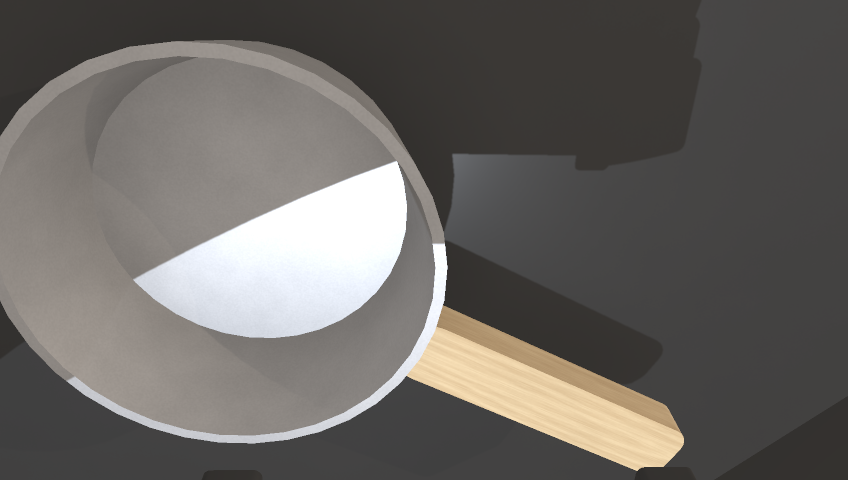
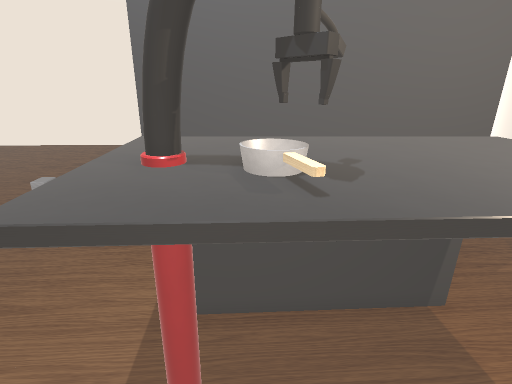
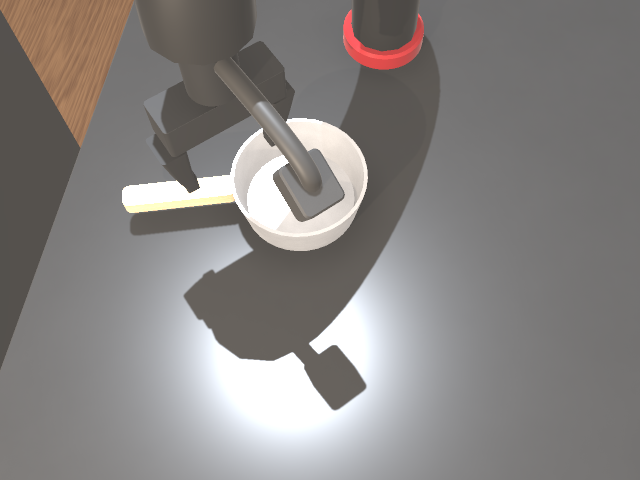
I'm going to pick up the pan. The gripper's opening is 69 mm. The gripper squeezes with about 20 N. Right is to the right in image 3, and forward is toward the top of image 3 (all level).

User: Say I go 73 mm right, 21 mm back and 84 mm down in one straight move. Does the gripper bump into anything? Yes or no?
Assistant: Yes
